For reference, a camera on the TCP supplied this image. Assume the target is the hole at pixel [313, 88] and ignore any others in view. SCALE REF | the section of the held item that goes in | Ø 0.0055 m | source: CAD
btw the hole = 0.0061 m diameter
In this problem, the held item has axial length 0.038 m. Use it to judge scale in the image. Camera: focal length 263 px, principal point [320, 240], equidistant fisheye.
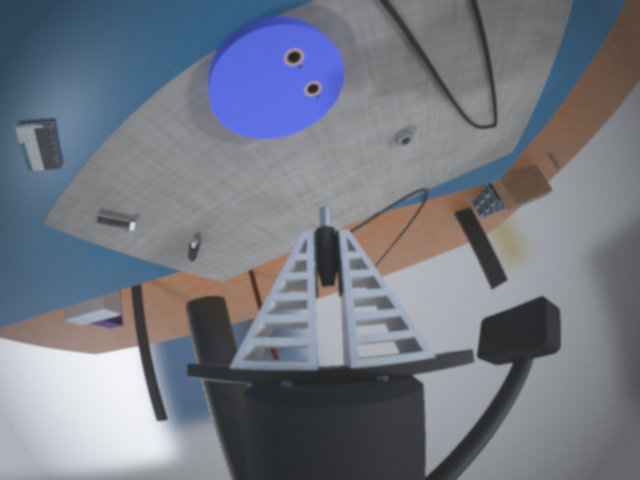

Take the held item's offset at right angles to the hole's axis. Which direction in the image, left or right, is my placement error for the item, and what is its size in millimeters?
Left, 19.4 mm

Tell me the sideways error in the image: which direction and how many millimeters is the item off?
Left, 19.4 mm

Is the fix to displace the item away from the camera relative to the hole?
No

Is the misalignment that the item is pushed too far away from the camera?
Yes

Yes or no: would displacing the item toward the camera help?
Yes

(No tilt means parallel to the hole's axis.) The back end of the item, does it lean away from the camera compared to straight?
Yes

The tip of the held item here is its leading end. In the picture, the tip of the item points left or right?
right

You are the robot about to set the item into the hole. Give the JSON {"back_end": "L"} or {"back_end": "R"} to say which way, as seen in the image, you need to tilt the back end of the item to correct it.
{"back_end": "R"}

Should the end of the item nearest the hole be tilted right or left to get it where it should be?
left
